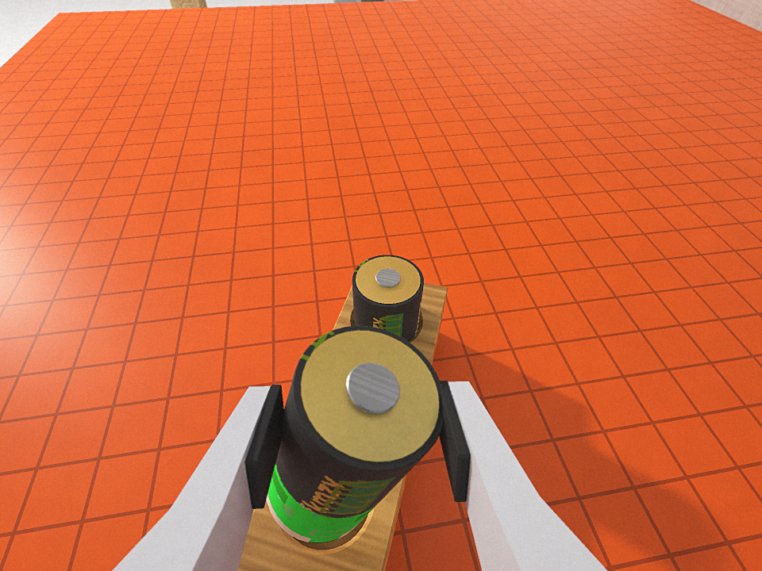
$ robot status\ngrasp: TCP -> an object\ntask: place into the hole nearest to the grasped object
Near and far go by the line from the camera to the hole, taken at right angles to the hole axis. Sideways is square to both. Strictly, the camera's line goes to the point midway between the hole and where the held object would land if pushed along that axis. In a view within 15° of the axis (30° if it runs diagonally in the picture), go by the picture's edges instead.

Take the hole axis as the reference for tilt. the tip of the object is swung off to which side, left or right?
left
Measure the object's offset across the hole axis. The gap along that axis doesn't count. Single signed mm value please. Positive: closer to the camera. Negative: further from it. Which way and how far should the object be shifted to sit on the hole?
-5
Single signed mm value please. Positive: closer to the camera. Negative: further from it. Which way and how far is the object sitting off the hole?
5
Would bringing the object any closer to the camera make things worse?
Yes
